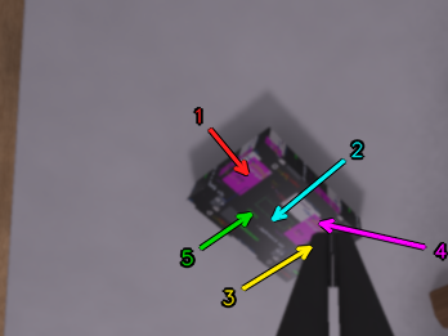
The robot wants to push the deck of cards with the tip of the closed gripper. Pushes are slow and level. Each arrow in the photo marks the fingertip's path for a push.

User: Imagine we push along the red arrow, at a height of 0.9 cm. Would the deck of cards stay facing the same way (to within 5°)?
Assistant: Yes.
